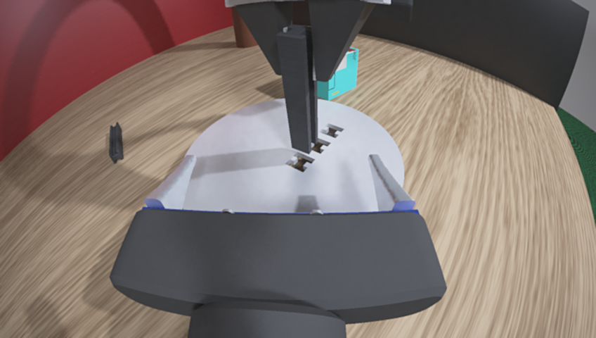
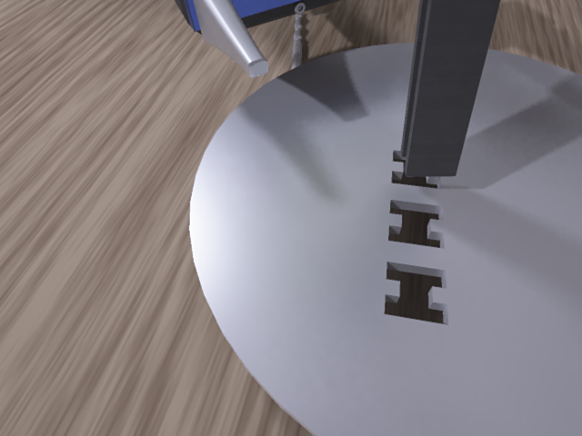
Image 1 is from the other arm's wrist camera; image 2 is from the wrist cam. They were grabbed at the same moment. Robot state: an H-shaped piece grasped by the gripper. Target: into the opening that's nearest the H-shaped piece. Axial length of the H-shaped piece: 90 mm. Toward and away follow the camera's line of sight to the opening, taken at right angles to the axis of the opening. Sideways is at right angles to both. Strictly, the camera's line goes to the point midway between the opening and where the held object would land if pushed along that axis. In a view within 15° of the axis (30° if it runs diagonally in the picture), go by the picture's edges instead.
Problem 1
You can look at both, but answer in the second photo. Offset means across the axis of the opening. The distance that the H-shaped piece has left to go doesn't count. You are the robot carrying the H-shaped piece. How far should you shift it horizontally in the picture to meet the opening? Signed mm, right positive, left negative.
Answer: -2.6 mm

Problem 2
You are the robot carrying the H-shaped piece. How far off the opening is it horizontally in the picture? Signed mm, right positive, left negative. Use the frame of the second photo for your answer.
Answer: +2.6 mm

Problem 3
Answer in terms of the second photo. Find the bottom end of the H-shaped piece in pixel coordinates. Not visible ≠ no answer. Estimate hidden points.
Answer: (426, 164)

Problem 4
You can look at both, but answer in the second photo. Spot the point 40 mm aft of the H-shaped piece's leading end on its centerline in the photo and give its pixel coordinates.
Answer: (451, 30)

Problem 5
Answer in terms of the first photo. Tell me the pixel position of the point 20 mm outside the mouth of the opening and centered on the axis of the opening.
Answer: (299, 140)

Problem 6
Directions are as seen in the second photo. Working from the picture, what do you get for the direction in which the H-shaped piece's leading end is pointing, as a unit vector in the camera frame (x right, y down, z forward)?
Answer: [0.08, 0.74, 0.67]

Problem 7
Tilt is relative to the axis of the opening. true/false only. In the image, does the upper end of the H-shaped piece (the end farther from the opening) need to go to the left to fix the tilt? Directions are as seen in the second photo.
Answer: false

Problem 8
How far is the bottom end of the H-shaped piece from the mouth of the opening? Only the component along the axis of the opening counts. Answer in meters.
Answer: 0.0102 m

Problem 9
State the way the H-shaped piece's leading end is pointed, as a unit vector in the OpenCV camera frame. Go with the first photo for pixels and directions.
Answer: [0.07, 0.57, 0.82]

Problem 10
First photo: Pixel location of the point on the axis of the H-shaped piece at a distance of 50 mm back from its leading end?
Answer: (301, 91)

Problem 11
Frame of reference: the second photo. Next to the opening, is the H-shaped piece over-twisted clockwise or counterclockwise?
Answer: counterclockwise

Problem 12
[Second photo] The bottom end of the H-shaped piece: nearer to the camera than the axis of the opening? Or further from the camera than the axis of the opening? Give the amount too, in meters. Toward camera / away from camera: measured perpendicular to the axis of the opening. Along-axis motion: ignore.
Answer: nearer, 0.0077 m

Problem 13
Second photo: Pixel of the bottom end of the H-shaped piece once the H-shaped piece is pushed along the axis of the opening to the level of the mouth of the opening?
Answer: (418, 186)

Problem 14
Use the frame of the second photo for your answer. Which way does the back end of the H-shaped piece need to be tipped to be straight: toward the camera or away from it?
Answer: The back end needs to be tipped toward the camera.

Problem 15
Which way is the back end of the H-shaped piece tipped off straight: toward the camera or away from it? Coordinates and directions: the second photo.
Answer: The back end is tipped away from the camera.

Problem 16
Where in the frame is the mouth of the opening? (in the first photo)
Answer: (300, 161)

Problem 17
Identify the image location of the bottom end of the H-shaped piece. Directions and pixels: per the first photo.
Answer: (305, 145)

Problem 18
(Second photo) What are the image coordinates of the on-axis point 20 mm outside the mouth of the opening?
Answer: (431, 123)

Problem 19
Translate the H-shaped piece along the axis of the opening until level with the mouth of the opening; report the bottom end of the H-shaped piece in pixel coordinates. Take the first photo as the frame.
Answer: (305, 155)

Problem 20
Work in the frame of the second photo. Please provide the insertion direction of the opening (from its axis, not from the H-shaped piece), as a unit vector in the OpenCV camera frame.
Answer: [0.03, 0.60, 0.80]

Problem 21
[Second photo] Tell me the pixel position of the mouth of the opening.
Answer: (416, 168)

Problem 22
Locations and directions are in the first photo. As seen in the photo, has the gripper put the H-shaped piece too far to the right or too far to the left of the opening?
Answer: It has put it too far to the right.

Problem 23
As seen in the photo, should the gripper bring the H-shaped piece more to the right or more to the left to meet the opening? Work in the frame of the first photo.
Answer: It should bring it more to the left.

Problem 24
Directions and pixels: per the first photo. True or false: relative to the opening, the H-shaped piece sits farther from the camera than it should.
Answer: True

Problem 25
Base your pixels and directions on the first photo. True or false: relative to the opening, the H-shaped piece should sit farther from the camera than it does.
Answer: False

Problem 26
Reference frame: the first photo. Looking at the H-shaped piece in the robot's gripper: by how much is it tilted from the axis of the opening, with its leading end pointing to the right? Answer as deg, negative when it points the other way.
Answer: 2

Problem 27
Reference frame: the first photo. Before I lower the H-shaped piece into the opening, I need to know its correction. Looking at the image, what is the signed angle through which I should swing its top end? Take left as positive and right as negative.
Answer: -2°
